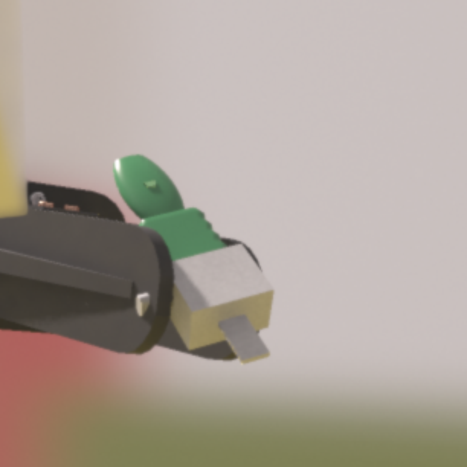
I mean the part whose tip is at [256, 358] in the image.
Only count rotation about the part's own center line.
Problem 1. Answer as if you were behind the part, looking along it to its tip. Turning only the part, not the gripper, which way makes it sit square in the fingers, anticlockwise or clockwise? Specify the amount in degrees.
24 degrees anticlockwise
